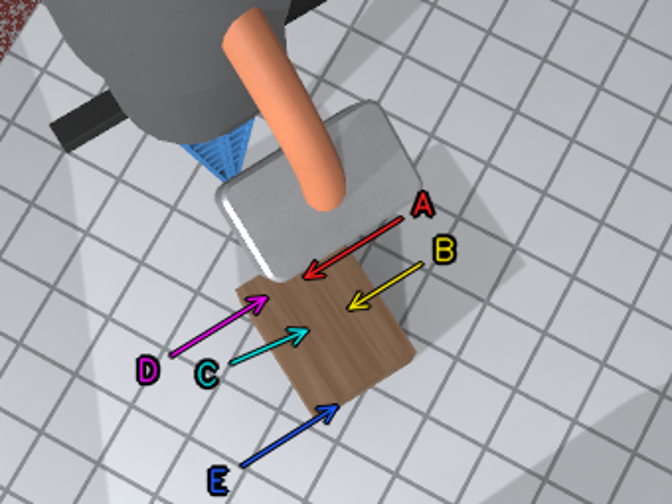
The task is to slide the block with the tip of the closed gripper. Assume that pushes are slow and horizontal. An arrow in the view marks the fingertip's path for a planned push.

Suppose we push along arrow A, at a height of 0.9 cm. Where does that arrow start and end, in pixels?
From (401, 218) to (305, 277)

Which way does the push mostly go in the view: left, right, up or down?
left

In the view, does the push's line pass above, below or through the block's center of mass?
Above it

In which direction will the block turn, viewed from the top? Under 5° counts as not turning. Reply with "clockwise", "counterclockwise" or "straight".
counterclockwise
